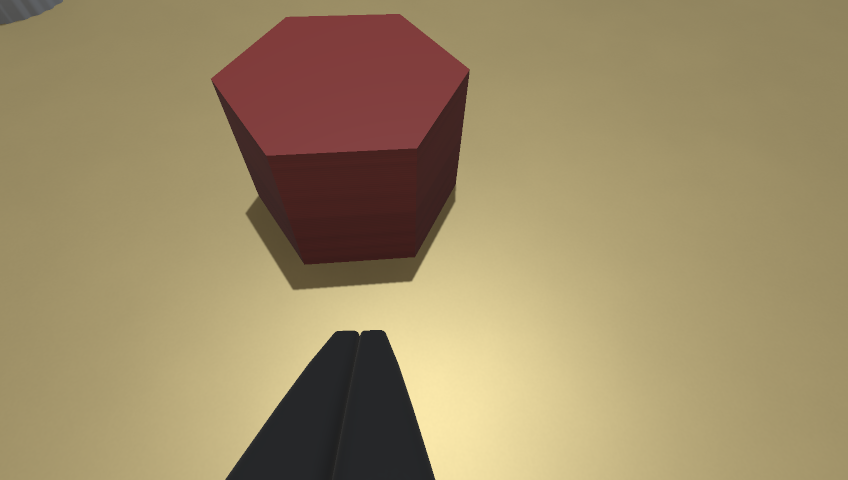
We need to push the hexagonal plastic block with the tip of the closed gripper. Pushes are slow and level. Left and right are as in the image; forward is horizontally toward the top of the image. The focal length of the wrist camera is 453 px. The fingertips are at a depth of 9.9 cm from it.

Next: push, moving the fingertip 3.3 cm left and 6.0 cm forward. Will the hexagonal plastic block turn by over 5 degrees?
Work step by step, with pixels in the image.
The push goes from [361, 357] to [266, 158].
In the image, it goes mostly up.
The center of mass is at [352, 139]. Projected to the push's height, it's at [354, 159].
The push's line passes left of the center of mass.
Pushing up, left of the center of mass, turns it clockwise.
Answer: Yes

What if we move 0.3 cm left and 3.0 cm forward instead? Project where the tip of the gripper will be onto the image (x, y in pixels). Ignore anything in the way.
[358, 245]

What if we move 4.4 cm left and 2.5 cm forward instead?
[192, 260]

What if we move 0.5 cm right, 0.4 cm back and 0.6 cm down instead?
[385, 382]

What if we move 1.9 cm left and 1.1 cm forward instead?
[285, 310]

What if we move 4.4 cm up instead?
[334, 242]
